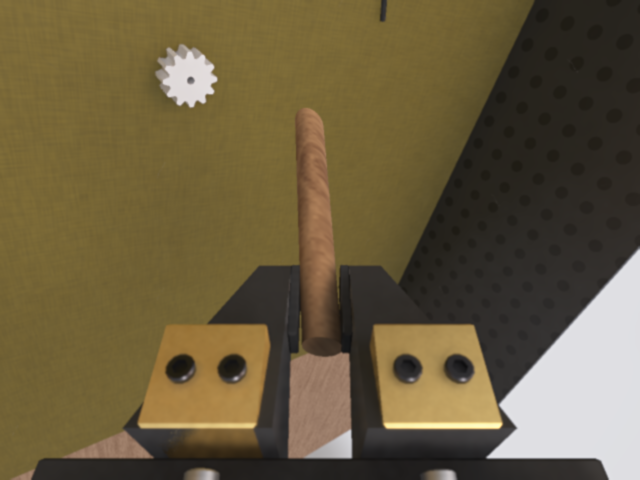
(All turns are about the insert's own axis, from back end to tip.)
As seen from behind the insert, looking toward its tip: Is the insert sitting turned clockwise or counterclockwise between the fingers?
Counterclockwise
